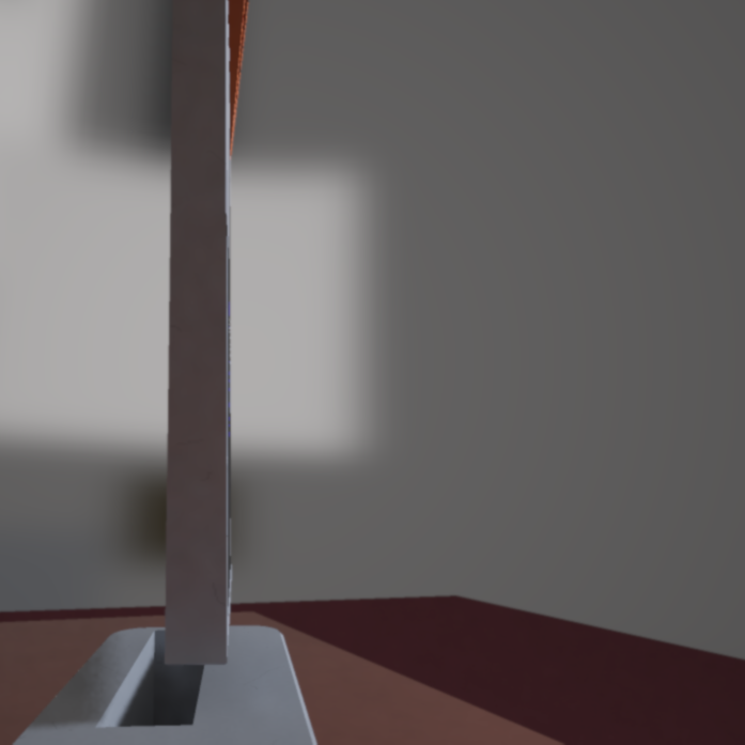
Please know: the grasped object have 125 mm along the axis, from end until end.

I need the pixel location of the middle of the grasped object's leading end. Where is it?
(205, 613)
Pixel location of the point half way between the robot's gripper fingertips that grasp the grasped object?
(215, 76)
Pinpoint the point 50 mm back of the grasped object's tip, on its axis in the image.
(206, 353)
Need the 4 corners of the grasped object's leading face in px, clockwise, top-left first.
(192, 581), (231, 581), (227, 665), (164, 666)
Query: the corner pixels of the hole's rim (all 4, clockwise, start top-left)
(154, 630), (211, 629), (192, 725), (95, 727)
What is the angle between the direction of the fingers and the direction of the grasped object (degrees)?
7°
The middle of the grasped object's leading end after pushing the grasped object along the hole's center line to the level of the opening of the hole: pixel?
(206, 661)
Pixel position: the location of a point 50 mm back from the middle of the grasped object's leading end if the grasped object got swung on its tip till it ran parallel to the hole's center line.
(204, 357)
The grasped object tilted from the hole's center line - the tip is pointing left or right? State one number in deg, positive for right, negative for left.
0
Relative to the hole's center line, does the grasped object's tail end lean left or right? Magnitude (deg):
0°
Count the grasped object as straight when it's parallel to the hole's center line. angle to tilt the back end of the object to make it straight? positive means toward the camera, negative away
-4°
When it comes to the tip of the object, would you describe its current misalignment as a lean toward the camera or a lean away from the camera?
Away
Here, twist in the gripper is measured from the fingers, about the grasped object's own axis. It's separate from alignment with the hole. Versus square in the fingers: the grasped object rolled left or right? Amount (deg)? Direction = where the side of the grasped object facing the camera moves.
0°
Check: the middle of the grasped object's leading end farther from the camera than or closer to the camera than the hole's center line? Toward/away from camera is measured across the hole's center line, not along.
farther
